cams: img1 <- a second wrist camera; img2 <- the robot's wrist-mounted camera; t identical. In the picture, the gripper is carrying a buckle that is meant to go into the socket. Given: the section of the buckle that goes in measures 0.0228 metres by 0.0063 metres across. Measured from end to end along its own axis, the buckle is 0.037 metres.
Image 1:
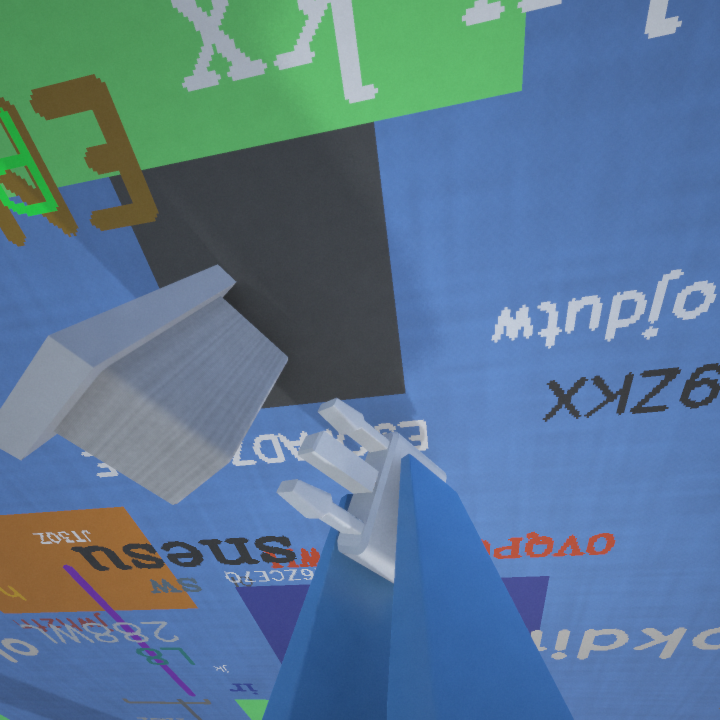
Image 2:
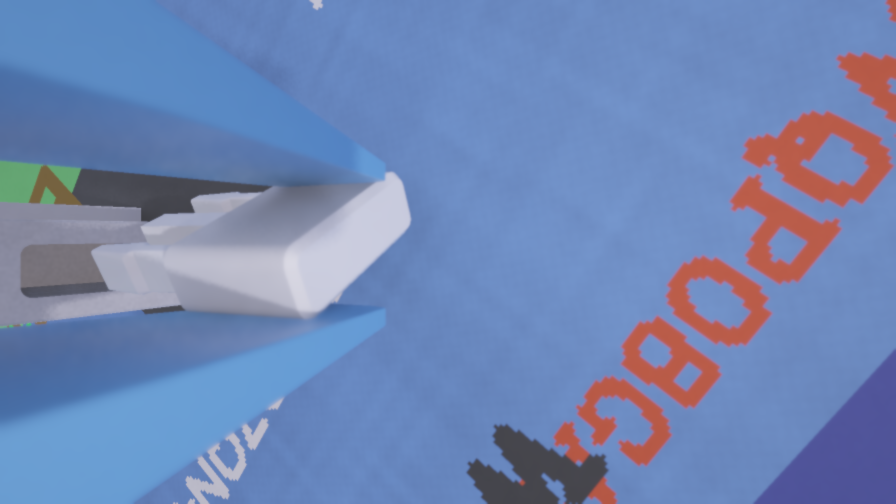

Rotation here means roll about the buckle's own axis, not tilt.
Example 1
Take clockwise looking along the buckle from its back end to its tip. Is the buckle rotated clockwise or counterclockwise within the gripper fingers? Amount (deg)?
Counterclockwise, 26°
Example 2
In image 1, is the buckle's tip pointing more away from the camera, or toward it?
Toward
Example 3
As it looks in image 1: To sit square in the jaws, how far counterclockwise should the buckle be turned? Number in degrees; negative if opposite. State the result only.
+26
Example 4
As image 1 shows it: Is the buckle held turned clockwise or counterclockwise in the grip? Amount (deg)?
Clockwise, 26°
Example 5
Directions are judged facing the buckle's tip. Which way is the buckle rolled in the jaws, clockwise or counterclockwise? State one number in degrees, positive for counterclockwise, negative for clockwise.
-26
